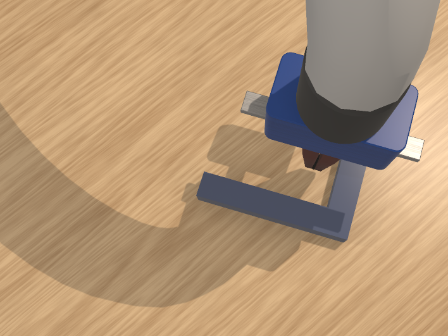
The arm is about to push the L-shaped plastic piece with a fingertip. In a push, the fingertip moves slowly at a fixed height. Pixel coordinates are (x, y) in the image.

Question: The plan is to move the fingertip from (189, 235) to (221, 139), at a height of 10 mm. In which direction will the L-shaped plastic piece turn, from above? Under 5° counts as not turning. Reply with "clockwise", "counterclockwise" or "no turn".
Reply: clockwise
